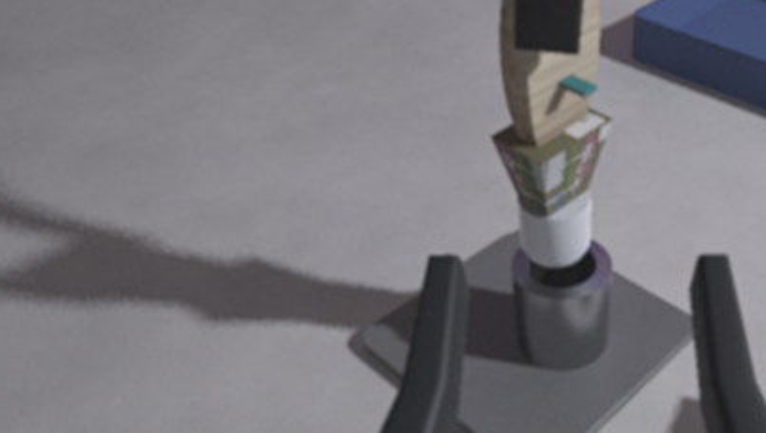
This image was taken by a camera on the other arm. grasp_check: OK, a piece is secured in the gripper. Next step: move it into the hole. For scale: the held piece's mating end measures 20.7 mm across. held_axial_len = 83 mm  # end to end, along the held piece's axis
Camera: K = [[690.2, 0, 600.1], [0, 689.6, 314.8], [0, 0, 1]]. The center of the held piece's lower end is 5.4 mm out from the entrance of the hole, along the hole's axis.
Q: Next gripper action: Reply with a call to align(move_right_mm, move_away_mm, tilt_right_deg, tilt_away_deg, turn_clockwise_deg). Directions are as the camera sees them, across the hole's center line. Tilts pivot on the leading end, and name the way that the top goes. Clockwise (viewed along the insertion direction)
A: align(2.0, -1.9, 0, 2, 0)
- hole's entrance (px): (561, 264)
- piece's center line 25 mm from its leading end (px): (553, 178)
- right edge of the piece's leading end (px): (584, 246)
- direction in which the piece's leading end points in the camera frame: [-0.03, 0.67, 0.74]
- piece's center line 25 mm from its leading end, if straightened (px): (553, 176)
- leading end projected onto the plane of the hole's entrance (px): (555, 260)
